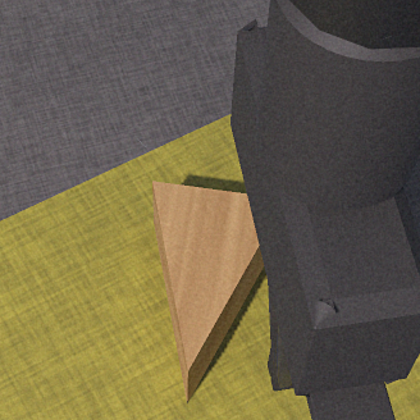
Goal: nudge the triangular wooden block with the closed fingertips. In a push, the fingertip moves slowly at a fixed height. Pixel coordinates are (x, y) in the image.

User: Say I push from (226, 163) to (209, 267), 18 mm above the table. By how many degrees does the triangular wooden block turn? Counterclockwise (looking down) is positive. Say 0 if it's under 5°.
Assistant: 0
